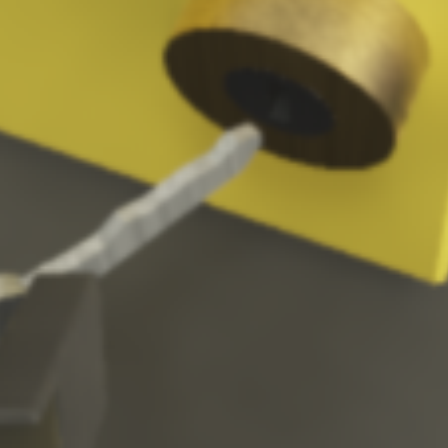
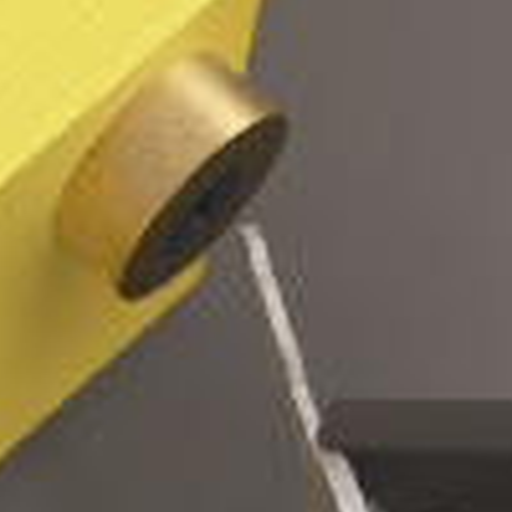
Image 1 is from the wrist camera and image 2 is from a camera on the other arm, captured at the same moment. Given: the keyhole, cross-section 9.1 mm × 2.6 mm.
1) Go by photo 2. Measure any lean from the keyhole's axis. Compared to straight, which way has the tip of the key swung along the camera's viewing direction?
Away from the camera
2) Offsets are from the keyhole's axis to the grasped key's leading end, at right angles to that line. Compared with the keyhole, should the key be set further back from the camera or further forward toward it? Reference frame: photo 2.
Further back
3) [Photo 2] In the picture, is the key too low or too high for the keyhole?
It's too high in the picture.
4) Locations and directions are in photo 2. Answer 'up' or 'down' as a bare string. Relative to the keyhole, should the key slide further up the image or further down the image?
down
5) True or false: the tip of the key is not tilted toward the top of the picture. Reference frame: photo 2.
False
